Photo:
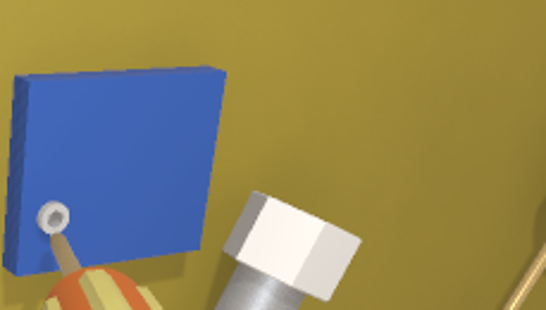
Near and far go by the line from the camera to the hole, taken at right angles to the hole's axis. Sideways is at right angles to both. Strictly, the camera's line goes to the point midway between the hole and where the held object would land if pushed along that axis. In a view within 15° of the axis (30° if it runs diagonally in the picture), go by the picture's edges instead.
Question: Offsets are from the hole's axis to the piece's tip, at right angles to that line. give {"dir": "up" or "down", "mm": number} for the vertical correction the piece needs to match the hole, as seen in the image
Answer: {"dir": "up", "mm": 4}
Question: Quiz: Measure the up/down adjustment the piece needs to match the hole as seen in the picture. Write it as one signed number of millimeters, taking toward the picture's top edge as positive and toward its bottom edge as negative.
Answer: +4 mm
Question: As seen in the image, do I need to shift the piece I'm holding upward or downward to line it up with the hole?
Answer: upward
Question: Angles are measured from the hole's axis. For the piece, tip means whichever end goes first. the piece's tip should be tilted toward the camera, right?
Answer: yes
